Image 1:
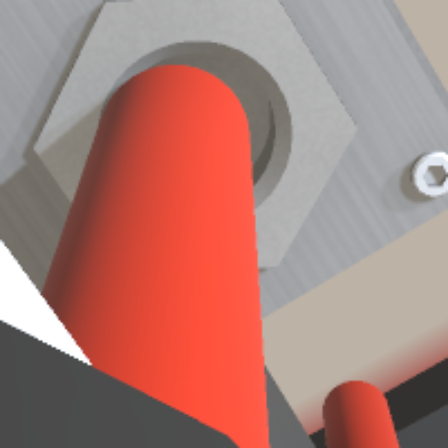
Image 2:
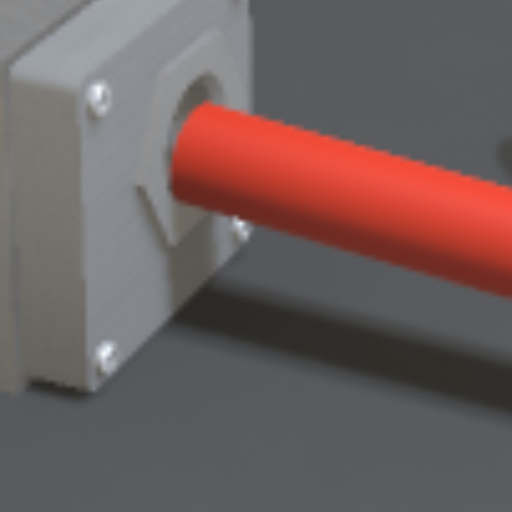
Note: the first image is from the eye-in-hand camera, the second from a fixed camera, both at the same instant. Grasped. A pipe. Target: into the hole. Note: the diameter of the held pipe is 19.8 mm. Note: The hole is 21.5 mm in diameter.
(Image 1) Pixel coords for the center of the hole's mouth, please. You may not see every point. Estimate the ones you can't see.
x=194, y=138

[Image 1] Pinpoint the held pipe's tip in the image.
x=173, y=140

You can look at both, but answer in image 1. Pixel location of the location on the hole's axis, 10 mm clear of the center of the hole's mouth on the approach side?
x=197, y=158

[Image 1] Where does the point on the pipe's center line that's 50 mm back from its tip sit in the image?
x=157, y=261

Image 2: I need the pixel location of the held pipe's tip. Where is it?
x=196, y=153

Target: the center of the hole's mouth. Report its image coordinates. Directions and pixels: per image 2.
x=196, y=138

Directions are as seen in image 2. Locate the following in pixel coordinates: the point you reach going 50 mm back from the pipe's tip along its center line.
x=437, y=222

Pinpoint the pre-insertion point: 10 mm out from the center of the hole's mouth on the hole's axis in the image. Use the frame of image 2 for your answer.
x=244, y=149

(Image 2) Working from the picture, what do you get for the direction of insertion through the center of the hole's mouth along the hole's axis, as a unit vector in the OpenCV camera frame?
[-0.94, -0.22, 0.25]

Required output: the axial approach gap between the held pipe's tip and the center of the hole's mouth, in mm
0.7 mm

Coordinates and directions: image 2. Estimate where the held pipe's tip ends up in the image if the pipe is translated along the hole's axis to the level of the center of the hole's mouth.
x=192, y=152

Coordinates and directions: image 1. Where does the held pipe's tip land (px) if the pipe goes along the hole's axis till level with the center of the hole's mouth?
x=173, y=139

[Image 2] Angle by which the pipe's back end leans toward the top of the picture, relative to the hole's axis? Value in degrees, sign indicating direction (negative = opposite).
-3

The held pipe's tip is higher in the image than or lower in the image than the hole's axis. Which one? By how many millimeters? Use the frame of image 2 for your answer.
Lower, 2.7 mm

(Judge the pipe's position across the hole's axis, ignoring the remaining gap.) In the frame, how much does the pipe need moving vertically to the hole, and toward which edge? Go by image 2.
2.7 mm, toward the top edge

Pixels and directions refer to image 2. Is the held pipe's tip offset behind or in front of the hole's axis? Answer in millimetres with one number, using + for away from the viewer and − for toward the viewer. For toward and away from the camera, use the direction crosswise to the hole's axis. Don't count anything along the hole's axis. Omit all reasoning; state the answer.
-0.1
